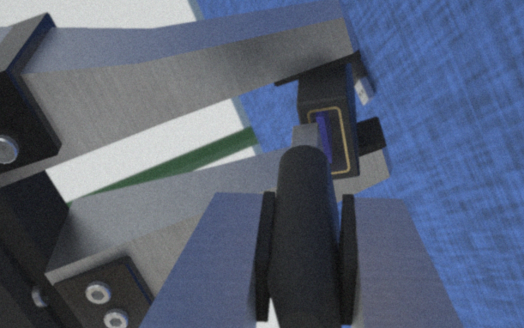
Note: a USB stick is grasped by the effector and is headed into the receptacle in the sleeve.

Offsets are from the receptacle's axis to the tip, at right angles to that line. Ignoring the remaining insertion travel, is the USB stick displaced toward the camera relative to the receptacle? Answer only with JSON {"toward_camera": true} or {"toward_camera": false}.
{"toward_camera": false}
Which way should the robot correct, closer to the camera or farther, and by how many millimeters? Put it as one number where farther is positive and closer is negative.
-1 mm
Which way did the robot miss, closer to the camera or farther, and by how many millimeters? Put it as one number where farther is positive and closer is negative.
+1 mm
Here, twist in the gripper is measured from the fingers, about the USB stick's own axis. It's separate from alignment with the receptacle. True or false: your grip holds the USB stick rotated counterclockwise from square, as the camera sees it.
True
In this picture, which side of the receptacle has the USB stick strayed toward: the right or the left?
It has strayed toward the left.
